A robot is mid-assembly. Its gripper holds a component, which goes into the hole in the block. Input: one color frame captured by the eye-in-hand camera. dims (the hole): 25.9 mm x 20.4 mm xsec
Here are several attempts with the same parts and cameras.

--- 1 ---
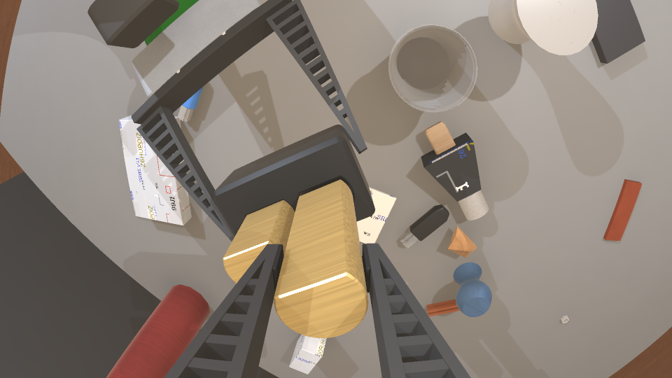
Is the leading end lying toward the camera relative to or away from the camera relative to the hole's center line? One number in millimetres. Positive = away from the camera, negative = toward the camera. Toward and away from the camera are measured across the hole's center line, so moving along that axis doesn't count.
0.0
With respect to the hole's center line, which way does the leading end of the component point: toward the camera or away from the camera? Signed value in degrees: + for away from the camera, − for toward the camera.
0
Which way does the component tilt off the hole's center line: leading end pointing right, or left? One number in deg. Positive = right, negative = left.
0
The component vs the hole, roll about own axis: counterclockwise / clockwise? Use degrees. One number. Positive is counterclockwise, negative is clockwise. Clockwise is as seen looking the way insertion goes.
0
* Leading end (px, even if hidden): [325, 201]
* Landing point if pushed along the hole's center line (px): [326, 198]

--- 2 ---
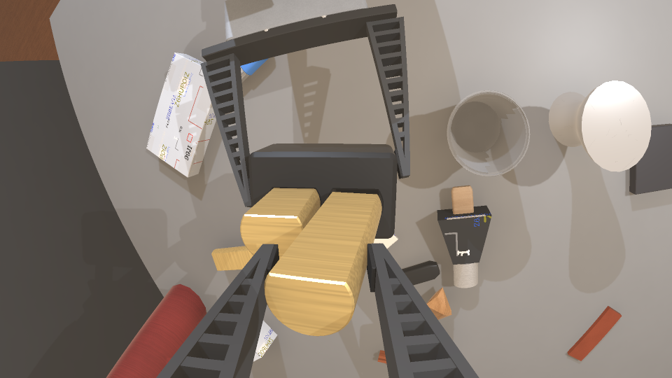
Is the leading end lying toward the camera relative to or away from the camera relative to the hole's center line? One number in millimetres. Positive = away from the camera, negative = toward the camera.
0.0
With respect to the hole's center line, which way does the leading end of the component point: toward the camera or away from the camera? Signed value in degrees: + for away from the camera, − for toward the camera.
-3
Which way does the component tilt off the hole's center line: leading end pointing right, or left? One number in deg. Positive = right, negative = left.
6
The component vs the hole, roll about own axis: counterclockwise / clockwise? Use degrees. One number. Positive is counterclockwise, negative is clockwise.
0
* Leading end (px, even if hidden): [354, 207]
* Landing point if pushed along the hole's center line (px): [355, 204]

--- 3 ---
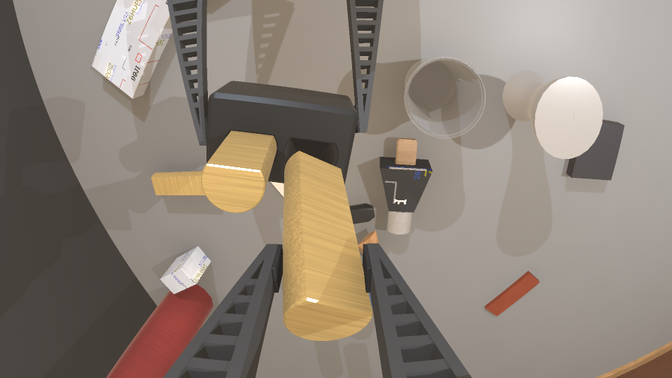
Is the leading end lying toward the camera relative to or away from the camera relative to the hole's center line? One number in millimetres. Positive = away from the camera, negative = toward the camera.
1.6
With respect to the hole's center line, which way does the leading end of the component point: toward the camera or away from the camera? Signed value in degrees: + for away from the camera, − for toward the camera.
-9
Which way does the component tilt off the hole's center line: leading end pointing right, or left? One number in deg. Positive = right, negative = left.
-4
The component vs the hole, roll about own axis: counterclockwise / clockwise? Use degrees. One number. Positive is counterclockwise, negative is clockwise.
-20
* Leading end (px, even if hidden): [312, 171]
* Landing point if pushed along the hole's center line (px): [313, 158]

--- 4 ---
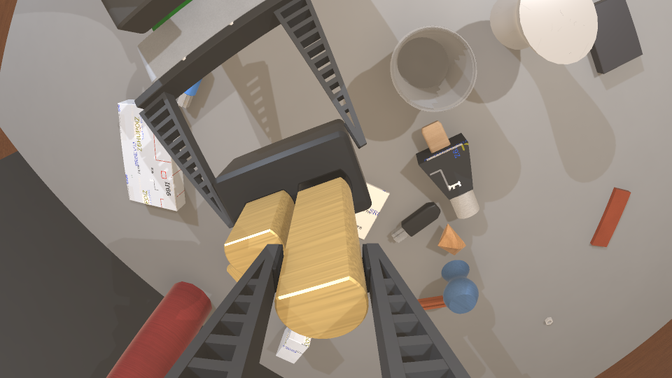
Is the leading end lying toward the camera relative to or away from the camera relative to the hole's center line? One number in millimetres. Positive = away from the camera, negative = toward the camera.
0.1
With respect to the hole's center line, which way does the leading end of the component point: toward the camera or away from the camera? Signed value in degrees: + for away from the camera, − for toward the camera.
0
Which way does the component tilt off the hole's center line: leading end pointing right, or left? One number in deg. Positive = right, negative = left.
0
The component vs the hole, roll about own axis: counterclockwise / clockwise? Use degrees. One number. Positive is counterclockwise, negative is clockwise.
0
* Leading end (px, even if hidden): [324, 197]
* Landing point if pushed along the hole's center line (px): [324, 191]

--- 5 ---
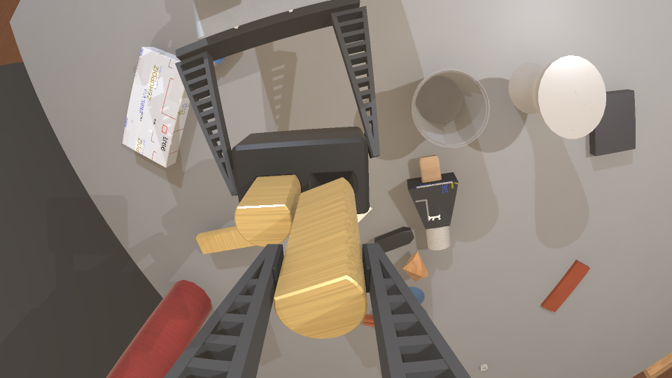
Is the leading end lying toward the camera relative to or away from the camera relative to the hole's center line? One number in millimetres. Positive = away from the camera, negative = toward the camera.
-1.9
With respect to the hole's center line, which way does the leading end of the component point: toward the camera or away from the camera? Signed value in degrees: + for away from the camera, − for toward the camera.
-2
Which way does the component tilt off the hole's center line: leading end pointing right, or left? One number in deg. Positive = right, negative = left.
1
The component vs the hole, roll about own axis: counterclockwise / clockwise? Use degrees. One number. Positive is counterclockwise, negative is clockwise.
19
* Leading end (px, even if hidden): [327, 198]
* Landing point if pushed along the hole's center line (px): [328, 182]

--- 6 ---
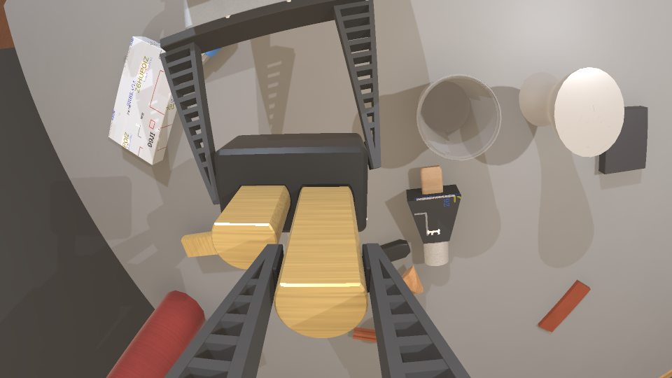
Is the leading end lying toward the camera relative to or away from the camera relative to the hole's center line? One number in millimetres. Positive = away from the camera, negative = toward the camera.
0.0
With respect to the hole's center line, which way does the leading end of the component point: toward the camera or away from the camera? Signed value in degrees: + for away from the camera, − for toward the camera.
0
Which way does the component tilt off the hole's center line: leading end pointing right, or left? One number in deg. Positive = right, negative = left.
0
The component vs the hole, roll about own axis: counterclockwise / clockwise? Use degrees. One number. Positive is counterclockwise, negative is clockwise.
0
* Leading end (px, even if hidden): [325, 201]
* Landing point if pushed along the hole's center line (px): [325, 200]

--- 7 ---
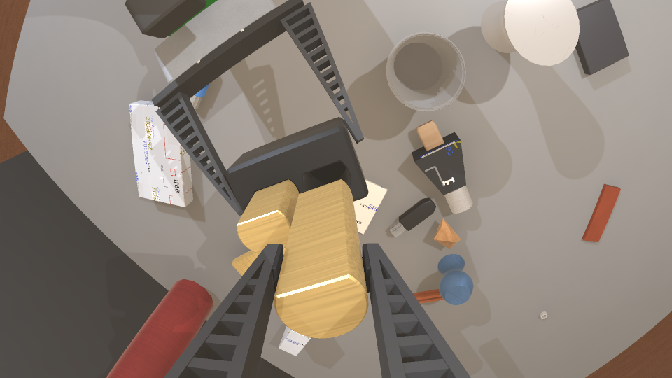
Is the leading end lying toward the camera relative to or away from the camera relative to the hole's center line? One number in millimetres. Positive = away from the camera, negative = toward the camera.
0.0
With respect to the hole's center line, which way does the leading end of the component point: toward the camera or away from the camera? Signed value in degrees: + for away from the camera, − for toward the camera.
0
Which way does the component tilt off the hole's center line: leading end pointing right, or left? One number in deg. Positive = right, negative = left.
0
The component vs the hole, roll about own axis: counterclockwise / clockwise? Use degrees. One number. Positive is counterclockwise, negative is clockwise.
0
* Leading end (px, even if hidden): [325, 199]
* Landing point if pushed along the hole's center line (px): [326, 180]

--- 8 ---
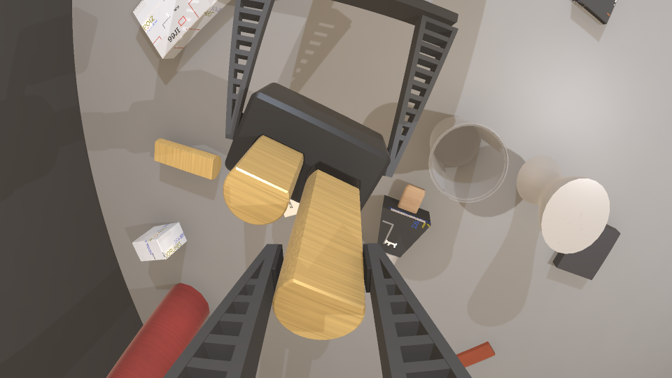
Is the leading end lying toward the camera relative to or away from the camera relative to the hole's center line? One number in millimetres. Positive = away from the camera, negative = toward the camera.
0.1
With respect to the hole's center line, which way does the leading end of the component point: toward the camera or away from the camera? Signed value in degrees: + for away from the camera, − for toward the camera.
0
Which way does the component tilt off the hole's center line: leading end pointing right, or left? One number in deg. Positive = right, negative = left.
0
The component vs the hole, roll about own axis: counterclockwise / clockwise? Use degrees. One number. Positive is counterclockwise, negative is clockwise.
0
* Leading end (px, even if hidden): [331, 191]
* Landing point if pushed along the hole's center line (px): [332, 184]
